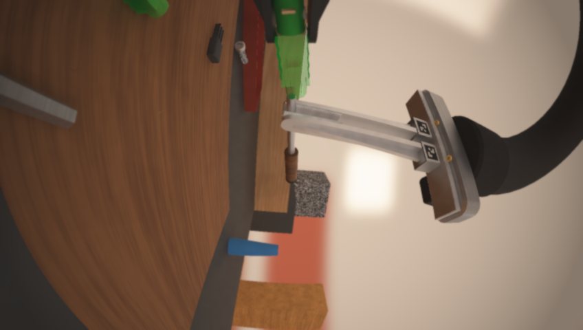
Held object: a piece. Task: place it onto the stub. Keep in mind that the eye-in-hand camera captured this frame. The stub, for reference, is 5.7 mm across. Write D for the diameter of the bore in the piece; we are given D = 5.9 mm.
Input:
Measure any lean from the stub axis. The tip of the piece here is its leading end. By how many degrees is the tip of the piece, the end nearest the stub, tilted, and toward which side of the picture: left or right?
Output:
4° to the right
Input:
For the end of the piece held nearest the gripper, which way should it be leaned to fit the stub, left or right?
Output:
right
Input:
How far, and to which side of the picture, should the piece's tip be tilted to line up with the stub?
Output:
4° to the left
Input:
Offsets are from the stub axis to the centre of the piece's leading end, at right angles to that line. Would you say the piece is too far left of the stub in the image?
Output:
No
